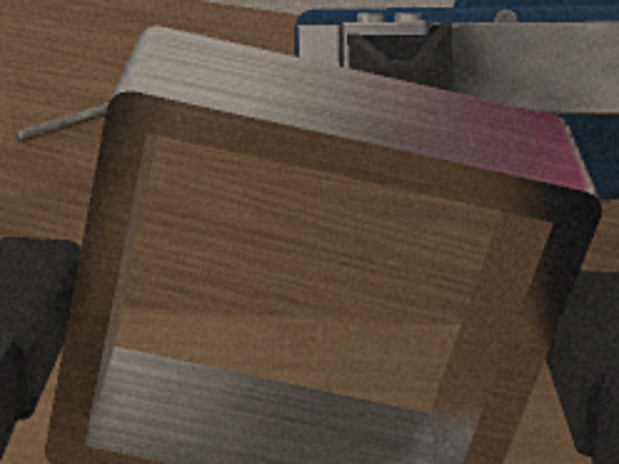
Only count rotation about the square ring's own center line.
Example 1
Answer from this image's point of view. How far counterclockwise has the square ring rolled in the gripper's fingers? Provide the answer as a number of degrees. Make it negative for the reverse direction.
-11

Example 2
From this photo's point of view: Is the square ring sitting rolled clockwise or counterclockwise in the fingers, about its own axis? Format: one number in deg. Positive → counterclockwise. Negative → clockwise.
-11

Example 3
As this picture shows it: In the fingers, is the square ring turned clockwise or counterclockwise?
Clockwise
